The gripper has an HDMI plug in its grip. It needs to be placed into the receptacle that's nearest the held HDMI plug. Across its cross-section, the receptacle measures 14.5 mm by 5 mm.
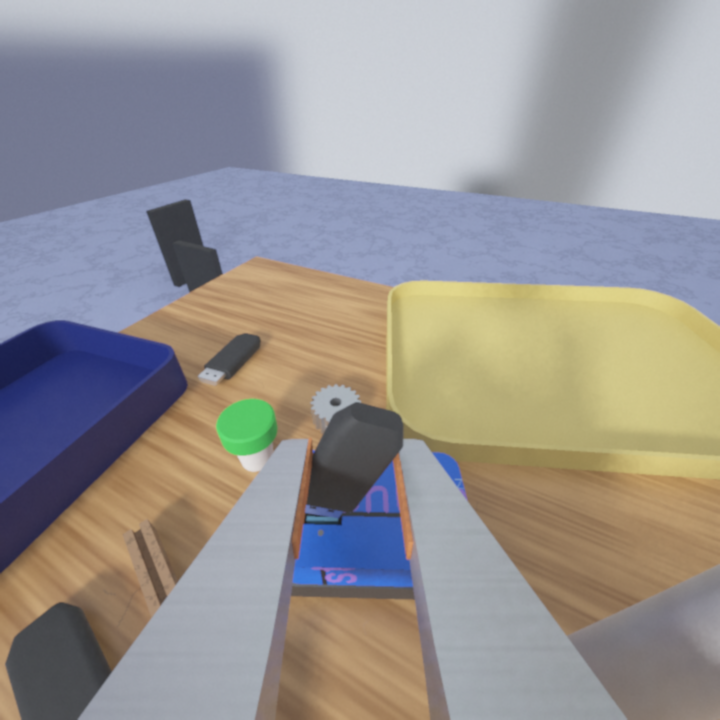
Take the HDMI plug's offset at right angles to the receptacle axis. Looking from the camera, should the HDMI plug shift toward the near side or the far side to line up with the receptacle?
Far side
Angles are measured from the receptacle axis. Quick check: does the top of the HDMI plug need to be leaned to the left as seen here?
Yes.
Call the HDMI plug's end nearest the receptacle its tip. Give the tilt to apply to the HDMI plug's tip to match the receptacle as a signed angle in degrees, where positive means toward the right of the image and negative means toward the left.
+21°
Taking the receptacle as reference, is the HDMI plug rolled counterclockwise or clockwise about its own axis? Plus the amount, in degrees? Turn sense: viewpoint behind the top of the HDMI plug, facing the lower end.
Counterclockwise, 1 degree
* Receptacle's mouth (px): [322, 517]
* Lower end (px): [318, 508]
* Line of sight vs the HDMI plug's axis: 30 degrees
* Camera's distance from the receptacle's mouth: 13.4 cm
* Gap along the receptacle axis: 8.8 mm
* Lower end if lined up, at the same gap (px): [320, 505]
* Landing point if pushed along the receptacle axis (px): [320, 520]
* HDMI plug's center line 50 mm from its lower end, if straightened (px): [304, 409]
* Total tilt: 21 degrees
